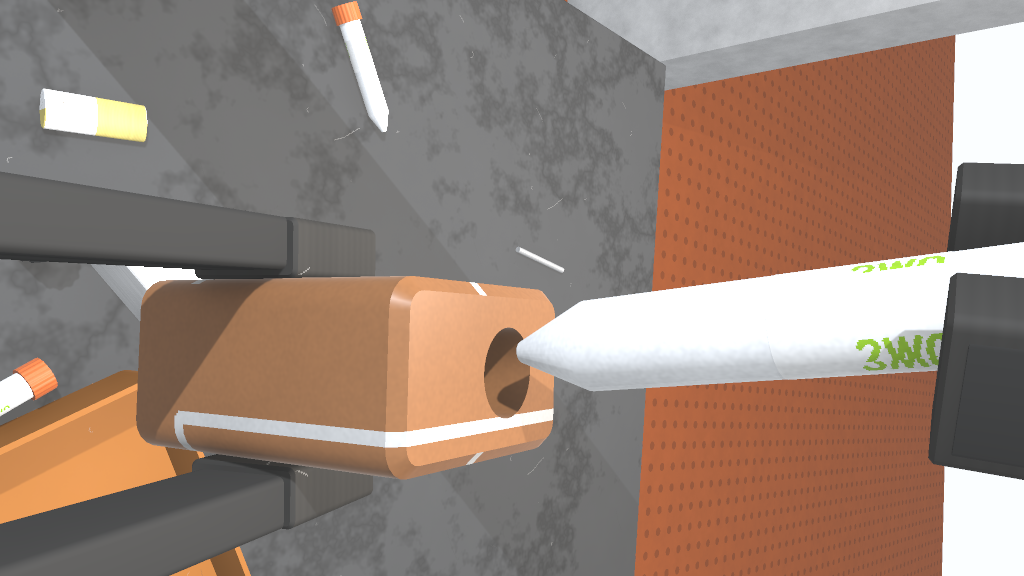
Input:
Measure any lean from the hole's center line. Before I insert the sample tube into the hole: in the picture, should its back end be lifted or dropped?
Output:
Dropped
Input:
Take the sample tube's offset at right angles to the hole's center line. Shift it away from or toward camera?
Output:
Away
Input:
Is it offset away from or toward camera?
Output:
Toward
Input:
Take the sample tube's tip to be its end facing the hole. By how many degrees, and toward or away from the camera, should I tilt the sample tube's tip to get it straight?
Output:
5 degrees, toward the camera.
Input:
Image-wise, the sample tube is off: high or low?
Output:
High
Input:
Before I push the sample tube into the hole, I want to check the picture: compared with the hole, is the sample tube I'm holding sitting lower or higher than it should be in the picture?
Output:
higher
